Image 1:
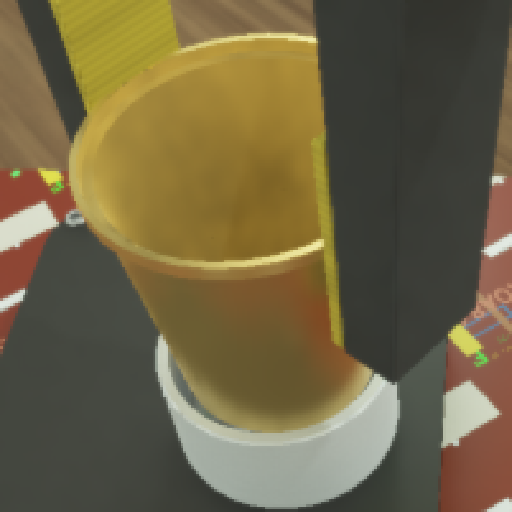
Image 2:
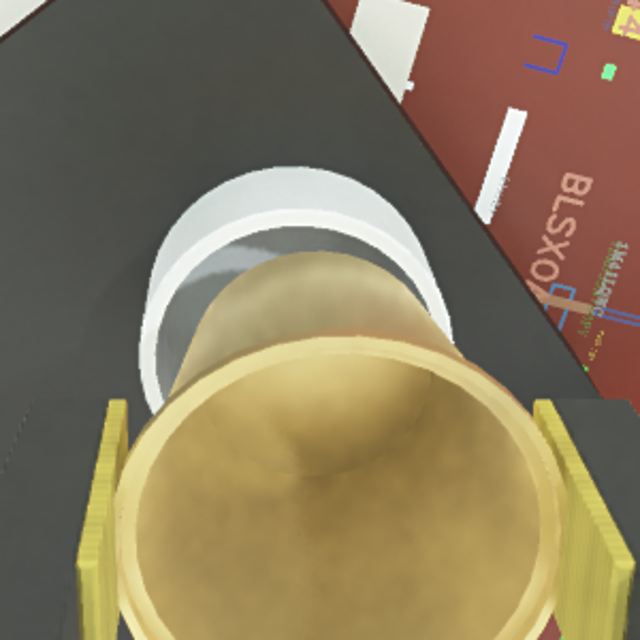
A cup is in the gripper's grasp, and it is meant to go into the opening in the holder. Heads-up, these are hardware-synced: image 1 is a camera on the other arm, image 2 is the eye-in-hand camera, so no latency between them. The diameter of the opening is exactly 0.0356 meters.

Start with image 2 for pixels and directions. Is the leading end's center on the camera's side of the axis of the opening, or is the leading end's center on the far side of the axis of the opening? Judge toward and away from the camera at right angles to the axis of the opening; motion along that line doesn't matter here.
Far side
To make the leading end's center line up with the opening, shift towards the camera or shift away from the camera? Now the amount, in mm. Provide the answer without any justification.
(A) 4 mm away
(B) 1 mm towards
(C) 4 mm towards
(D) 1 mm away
B
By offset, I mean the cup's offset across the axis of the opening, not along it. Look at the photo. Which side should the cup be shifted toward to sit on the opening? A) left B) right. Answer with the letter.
A
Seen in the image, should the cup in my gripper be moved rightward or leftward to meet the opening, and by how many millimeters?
Leftward, 2 mm
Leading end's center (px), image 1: [280, 351]
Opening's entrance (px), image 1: [274, 342]
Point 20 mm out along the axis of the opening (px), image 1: [259, 257]
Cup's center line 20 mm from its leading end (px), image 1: [264, 267]
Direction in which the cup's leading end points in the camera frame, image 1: [0.11, 0.61, 0.79]
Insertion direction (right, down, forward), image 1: [0.11, 0.61, 0.79]
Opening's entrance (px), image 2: [296, 360]
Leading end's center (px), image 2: [314, 369]
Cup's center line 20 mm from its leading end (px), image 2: [323, 439]
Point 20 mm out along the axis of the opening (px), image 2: [303, 430]
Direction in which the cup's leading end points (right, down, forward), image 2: [0.00, -0.36, 0.93]
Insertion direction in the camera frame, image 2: [0.00, -0.36, 0.93]
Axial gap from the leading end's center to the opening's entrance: 0 mm
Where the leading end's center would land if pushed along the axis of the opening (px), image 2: [313, 367]
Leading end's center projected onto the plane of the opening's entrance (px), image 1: [280, 352]
